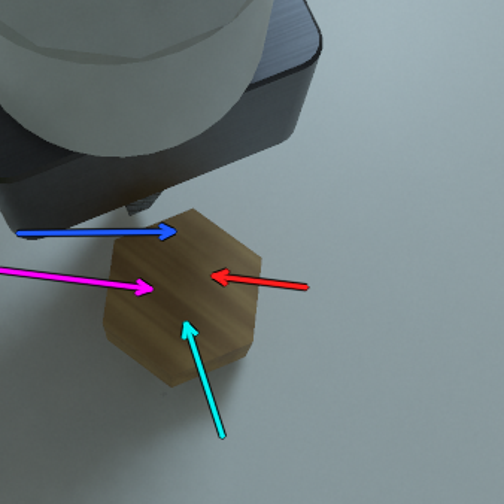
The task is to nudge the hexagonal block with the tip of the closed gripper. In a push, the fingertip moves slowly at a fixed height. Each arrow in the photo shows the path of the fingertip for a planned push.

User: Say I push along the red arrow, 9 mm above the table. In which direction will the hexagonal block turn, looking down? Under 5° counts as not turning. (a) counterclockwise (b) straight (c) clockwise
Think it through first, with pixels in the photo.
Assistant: The push goes from (305, 287) to (214, 275).
In the photo, it goes mostly left.
The center of mass is at (182, 300). Projected to the push's height, it's at (181, 304).
The push's line passes above the center of mass.
Pushing left, above the center of mass, turns it counterclockwise.
Answer: a
